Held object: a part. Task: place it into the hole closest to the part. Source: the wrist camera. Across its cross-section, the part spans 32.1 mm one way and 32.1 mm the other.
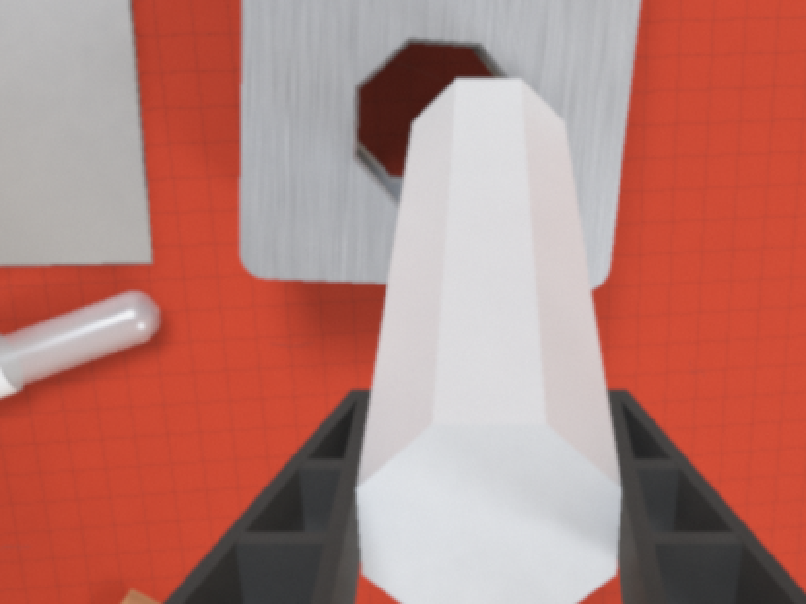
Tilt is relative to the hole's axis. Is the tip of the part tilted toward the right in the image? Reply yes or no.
yes

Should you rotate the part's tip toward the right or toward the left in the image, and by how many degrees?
Toward the left, 8°

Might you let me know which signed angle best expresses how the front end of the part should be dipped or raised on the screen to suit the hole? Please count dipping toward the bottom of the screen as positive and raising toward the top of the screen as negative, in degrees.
+11°

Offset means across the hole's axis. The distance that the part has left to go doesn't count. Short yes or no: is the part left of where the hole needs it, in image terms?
No

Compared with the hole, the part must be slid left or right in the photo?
Left

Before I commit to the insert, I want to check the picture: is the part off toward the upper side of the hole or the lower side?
It's off toward the lower side in the picture.

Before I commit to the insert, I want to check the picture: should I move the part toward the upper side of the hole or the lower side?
Move it toward the upper side in the picture.

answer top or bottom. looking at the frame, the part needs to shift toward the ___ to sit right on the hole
top
